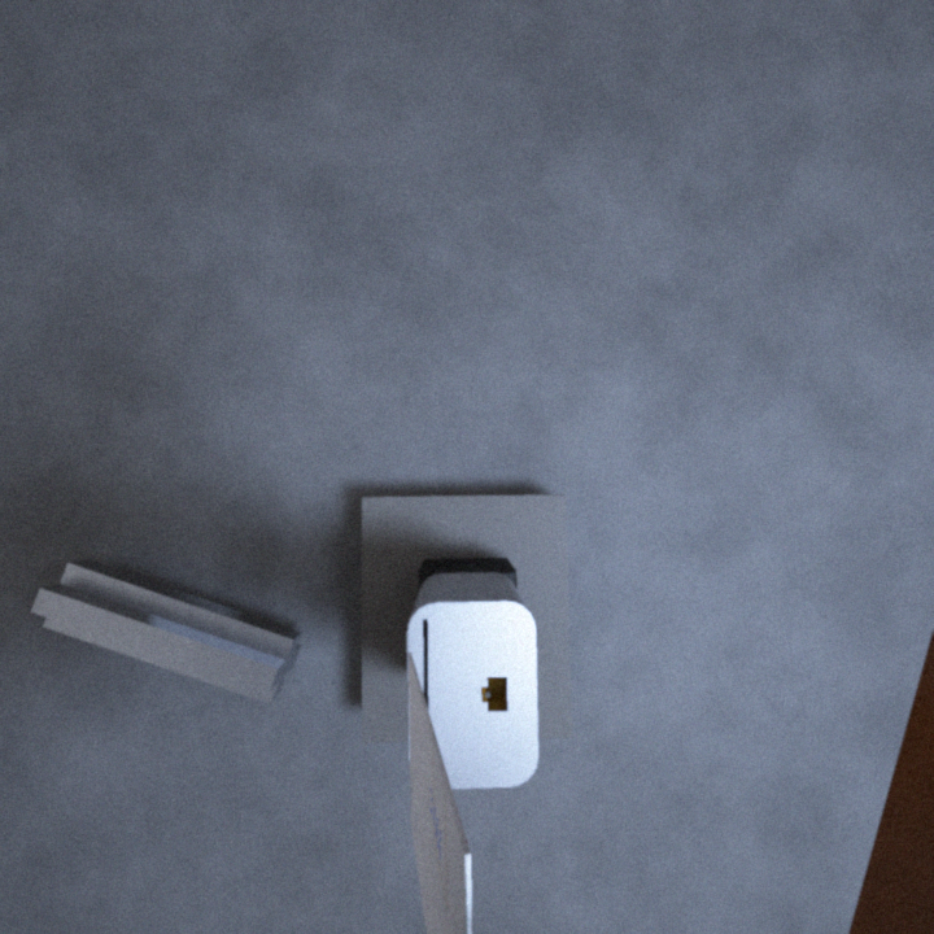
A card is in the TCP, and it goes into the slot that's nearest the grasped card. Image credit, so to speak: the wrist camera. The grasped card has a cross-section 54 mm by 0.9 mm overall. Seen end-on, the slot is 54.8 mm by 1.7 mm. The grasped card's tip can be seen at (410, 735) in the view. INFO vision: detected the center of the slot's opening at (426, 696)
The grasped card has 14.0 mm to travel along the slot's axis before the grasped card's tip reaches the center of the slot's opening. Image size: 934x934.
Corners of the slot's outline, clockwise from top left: (423, 620), (427, 620), (429, 772), (424, 772)
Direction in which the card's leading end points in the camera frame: [-0.22, 0.06, 0.97]
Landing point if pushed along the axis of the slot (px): (414, 714)
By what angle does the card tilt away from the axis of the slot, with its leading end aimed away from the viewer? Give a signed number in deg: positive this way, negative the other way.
2
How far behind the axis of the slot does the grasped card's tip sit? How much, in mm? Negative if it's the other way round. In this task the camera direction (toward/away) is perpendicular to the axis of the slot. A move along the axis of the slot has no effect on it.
7.0
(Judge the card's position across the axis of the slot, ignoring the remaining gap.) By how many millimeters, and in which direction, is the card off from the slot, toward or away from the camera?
7.0 mm away from the camera
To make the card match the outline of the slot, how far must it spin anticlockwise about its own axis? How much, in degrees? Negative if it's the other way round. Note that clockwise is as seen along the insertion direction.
0
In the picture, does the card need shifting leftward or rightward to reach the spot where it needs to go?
It needs shifting rightward.
